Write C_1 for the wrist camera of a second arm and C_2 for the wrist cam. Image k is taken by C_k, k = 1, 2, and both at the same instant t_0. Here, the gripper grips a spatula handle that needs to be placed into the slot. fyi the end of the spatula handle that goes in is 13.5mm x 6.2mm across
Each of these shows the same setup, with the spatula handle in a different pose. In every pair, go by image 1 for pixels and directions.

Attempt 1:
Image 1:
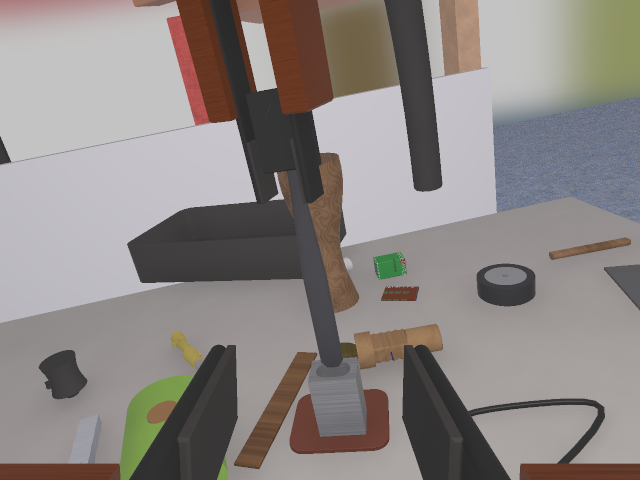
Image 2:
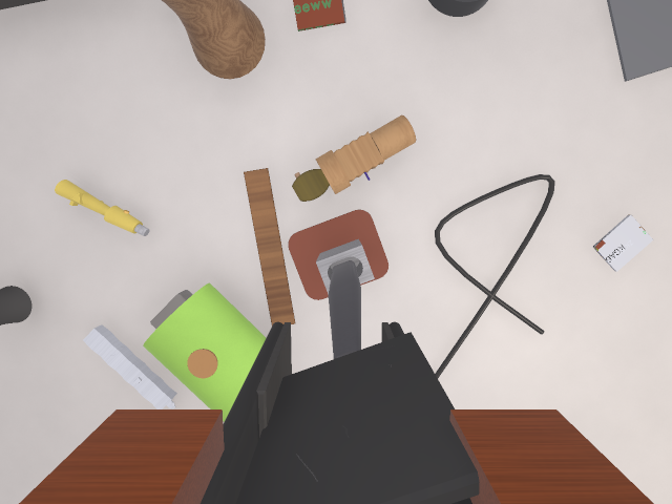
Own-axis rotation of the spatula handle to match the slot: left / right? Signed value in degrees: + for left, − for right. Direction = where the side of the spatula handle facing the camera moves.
0

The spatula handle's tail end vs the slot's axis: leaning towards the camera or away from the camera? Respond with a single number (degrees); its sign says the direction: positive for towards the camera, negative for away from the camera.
0

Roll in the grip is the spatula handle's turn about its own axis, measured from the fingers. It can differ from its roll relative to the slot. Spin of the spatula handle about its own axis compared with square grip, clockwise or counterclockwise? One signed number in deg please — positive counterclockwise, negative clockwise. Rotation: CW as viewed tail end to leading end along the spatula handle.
21

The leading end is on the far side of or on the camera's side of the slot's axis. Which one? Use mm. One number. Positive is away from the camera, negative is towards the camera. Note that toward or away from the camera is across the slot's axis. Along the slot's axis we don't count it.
2.4

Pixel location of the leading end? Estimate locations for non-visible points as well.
(333, 365)

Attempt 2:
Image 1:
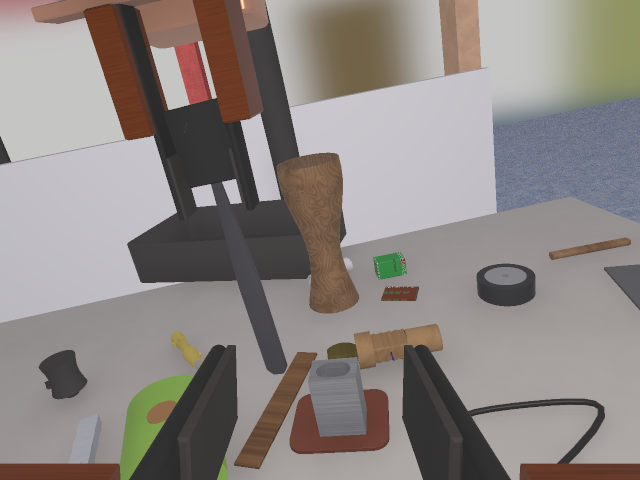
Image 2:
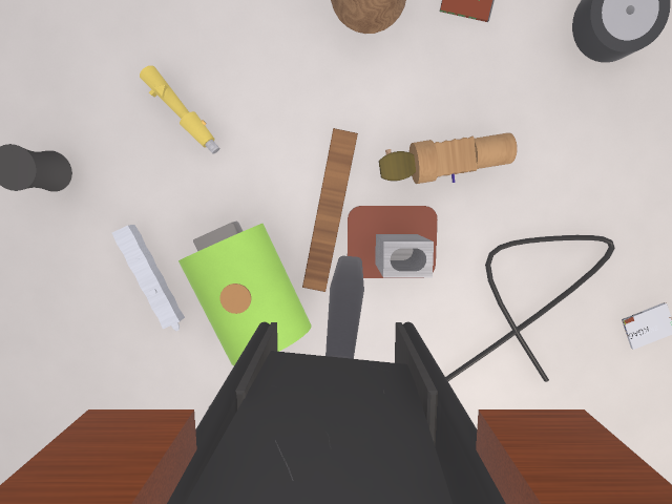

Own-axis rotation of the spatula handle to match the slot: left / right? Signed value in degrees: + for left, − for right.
-4

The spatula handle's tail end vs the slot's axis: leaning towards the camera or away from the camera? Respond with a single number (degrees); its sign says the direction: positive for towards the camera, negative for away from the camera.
-1

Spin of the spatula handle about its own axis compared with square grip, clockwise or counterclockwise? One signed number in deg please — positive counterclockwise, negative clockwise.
-4

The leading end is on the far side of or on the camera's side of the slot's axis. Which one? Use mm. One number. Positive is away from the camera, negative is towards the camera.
9.2

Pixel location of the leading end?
(278, 372)

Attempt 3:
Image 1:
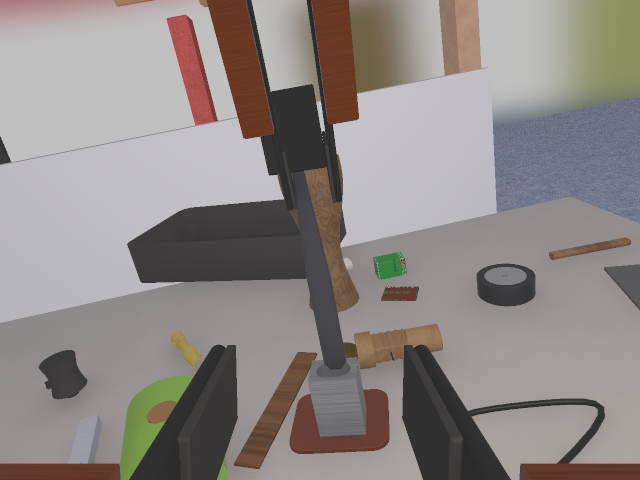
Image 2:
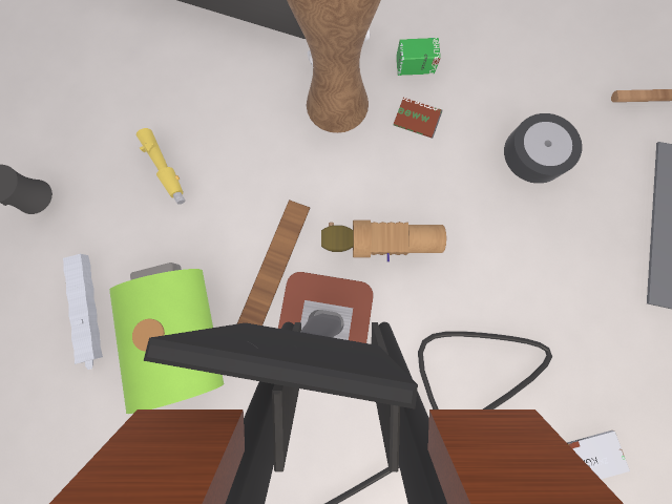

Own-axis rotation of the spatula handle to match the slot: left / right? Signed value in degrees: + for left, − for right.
0

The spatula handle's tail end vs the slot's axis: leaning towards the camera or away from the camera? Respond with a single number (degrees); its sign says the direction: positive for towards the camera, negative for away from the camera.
0

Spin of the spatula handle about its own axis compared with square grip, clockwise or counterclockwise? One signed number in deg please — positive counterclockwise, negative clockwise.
-9

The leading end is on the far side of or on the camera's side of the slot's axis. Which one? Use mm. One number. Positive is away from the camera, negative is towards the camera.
1.3

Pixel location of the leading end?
(336, 367)

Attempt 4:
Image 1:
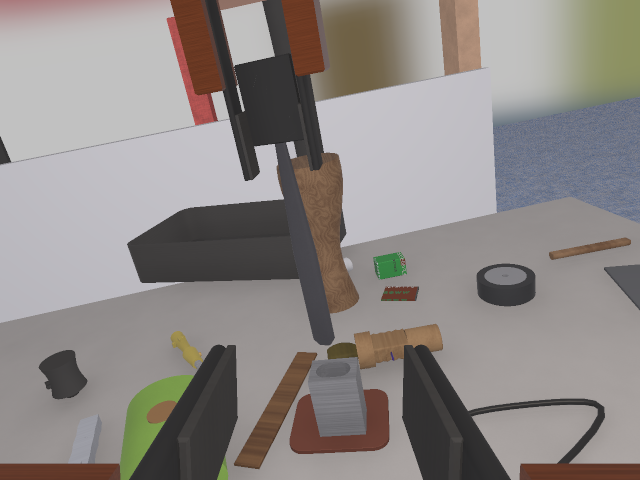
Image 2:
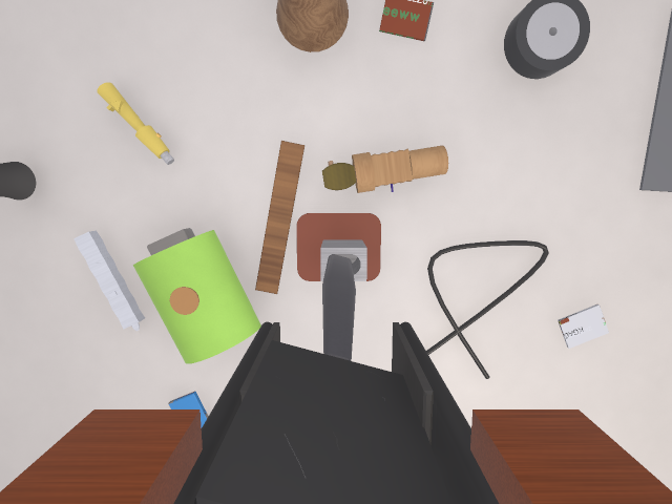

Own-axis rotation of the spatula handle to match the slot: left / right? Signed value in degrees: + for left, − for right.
-15

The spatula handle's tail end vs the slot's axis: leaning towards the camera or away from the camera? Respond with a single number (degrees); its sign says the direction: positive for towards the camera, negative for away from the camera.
0

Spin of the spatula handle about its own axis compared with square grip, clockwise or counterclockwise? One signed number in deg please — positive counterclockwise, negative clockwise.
-15

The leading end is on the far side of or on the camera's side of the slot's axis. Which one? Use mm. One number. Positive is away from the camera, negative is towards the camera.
6.2

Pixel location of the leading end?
(325, 343)

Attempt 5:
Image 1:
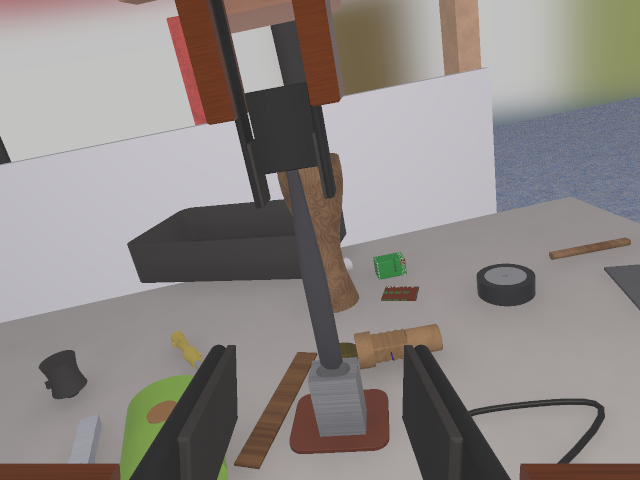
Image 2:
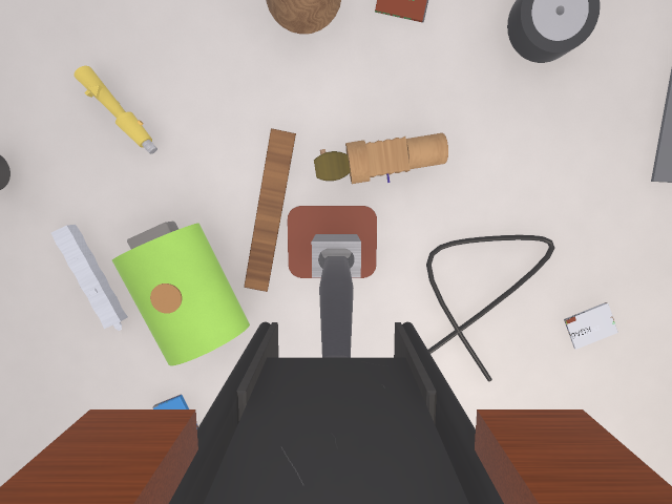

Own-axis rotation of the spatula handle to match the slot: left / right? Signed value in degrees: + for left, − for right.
0

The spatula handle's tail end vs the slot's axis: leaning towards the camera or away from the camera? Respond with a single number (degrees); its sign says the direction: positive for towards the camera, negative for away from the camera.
0

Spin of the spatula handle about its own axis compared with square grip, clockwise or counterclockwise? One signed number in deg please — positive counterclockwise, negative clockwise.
0

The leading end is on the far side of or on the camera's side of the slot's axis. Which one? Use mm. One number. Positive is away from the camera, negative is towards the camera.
0.0

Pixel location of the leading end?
(332, 367)
